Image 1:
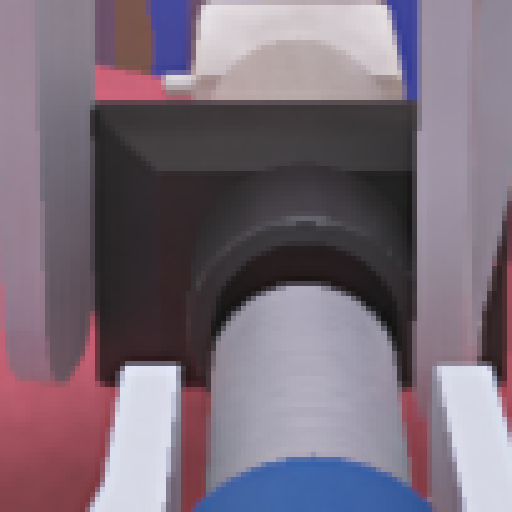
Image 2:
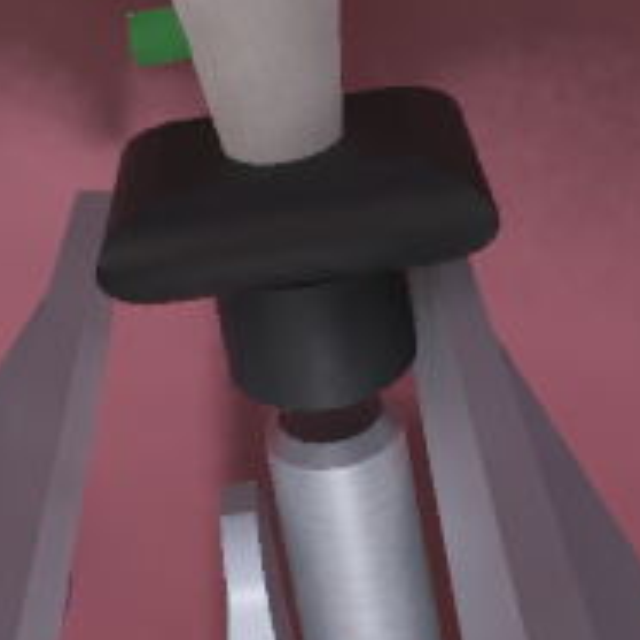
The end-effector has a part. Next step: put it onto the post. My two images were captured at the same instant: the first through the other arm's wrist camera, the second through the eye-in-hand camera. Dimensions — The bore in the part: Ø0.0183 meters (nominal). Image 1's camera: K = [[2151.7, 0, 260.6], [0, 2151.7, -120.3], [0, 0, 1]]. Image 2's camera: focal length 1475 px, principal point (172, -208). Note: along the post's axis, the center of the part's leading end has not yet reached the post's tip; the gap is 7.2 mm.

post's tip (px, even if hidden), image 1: (303, 361)
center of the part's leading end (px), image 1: (305, 330)
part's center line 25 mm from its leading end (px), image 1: (301, 232)
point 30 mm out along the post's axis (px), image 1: (297, 238)
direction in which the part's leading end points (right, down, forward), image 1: [0.00, 0.22, -0.97]
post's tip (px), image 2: (329, 411)
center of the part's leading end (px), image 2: (322, 355)
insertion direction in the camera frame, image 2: [0.19, 0.97, 0.15]
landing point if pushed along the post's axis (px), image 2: (333, 409)
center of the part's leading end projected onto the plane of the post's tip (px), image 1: (307, 363)
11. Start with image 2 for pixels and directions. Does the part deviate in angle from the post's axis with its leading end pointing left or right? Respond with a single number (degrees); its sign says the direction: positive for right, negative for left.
0
